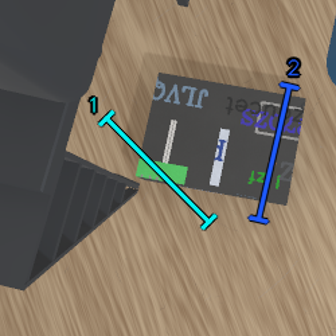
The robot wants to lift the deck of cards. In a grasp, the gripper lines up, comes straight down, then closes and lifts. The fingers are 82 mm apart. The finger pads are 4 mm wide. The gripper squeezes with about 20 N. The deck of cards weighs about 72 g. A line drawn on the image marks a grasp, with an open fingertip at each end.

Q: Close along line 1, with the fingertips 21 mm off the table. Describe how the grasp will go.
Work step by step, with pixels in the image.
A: Open fingertips: (106, 118) and (208, 221)
Way in: clear.
Between the pads: nothing. They close 3 mm short of it.
Answer: The fingers miss it, and close on air.
